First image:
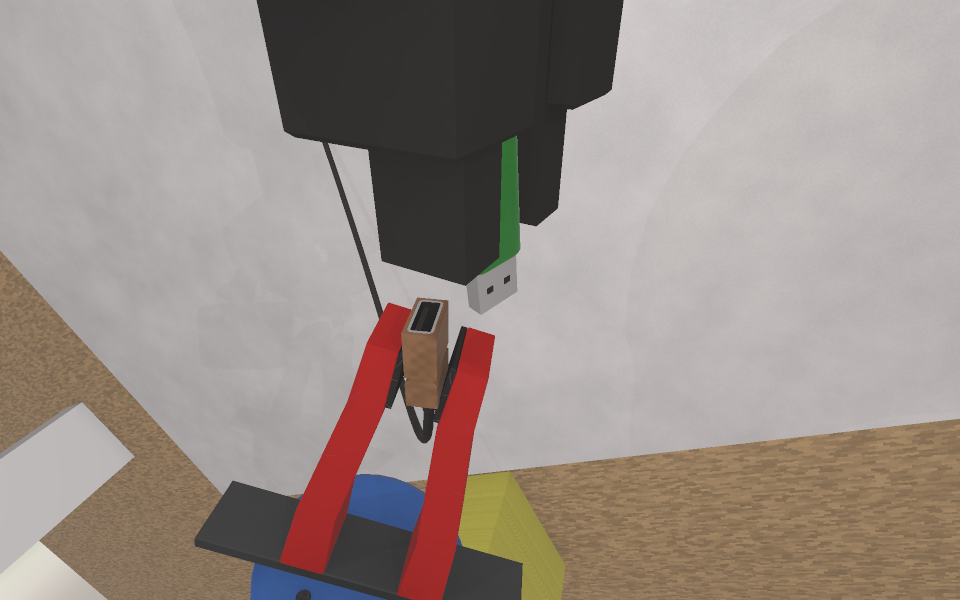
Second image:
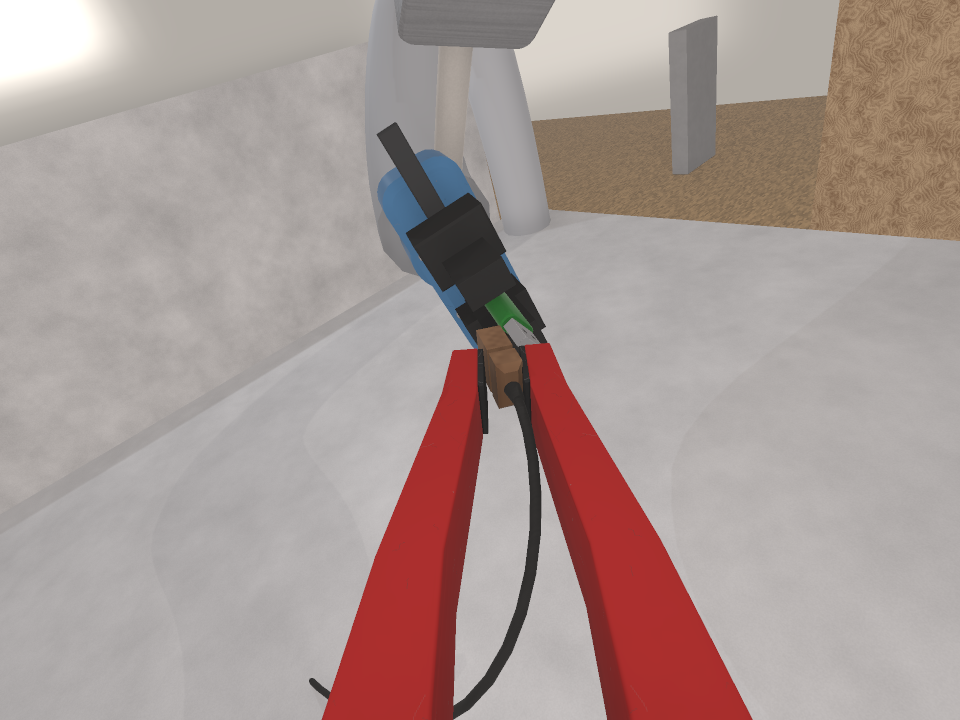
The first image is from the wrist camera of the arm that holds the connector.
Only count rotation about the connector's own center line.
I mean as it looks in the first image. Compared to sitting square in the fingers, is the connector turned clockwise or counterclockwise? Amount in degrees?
19° clockwise
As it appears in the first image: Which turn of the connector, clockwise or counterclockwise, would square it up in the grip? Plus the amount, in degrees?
19° counterclockwise
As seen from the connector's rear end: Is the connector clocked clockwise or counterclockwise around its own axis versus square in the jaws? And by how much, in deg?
19° clockwise
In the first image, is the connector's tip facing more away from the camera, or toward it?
Away
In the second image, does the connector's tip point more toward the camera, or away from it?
Toward
